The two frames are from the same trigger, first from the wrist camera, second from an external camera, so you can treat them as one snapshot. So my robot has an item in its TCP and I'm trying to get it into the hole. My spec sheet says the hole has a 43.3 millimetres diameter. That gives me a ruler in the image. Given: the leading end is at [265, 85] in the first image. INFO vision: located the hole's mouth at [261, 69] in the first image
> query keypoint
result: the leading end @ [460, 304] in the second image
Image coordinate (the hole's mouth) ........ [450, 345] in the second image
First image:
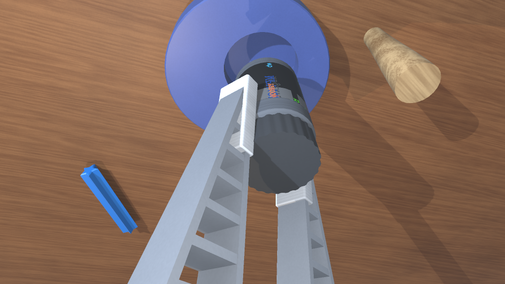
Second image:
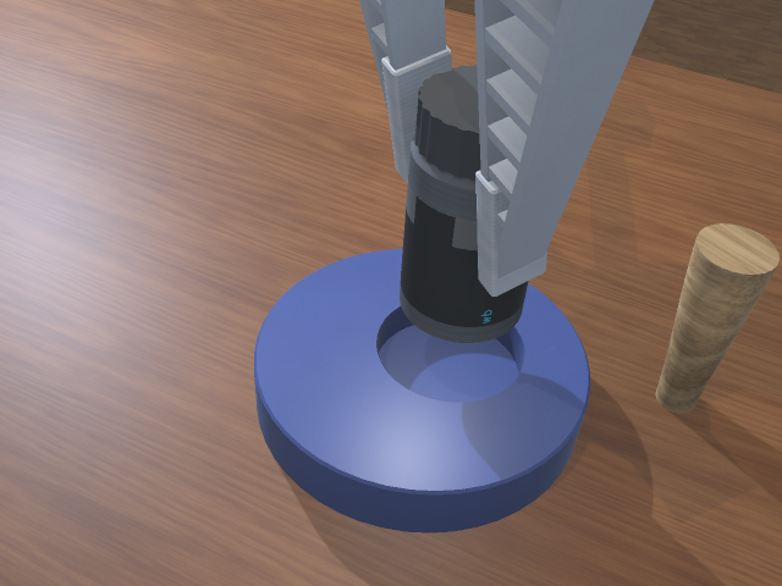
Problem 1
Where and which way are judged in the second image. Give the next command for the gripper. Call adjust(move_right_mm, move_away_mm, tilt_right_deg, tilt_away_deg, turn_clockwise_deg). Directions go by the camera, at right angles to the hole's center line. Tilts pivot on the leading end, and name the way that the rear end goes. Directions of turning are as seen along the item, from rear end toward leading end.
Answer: adjust(-1.0, 1.2, 0, 0, 0)
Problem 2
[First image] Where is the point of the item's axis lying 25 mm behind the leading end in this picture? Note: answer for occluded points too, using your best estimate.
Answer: [270, 110]
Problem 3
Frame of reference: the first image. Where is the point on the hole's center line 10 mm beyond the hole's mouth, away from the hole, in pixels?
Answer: [262, 77]
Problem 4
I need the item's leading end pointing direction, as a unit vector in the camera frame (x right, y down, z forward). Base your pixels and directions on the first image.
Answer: [-0.05, -0.62, 0.78]
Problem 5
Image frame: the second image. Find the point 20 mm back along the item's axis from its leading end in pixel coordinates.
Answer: [468, 248]
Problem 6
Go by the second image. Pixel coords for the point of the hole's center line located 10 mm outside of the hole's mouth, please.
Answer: [454, 320]
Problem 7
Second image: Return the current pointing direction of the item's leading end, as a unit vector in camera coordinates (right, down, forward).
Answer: [-0.05, 0.75, 0.66]
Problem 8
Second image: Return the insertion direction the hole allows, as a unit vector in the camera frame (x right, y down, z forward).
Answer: [-0.05, 0.74, 0.67]
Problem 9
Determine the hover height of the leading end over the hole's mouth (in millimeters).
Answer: 17.4
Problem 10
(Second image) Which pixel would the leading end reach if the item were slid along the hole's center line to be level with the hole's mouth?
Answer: [453, 349]
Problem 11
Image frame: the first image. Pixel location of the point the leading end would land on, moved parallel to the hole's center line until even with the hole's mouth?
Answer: [263, 70]
